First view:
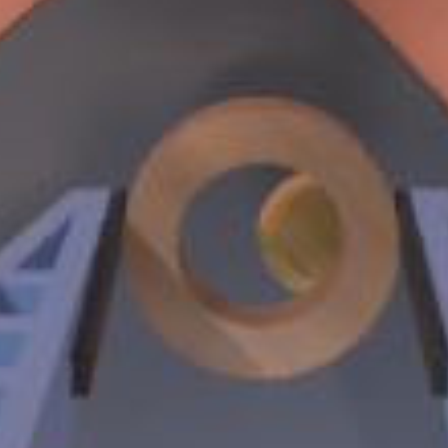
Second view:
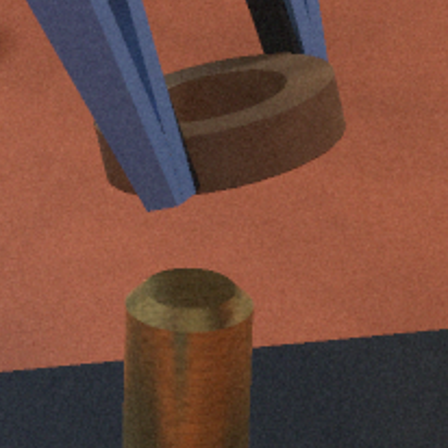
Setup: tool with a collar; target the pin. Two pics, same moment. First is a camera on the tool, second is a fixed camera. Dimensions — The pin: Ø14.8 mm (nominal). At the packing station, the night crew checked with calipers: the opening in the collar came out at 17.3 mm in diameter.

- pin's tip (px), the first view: (322,233)
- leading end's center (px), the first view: (259,227)
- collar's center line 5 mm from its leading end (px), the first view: (260,240)
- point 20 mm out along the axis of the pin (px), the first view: (330,233)
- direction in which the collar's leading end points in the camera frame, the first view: [-0.02, -0.14, 0.99]
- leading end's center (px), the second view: (226,152)
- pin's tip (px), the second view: (189,288)
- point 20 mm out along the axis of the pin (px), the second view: (194,129)
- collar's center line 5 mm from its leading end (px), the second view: (217,111)
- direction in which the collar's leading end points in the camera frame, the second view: [0.22, 0.93, 0.28]
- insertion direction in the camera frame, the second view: [-0.01, 0.92, 0.40]
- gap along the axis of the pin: 14.6 mm
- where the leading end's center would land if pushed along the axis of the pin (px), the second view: (223,266)
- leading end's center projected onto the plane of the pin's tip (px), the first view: (259,227)
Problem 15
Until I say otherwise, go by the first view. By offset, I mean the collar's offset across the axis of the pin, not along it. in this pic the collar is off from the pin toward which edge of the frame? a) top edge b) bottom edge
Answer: a
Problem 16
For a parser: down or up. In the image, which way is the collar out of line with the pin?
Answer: up
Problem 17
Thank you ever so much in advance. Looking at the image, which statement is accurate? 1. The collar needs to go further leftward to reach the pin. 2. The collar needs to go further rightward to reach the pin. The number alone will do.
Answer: 2
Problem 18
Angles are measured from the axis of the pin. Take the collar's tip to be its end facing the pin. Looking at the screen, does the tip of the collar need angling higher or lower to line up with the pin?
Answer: Lower
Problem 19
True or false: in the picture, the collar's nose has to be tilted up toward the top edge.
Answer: False
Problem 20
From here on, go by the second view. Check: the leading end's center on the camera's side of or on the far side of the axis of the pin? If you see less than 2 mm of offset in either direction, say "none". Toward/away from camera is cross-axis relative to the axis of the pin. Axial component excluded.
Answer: far side
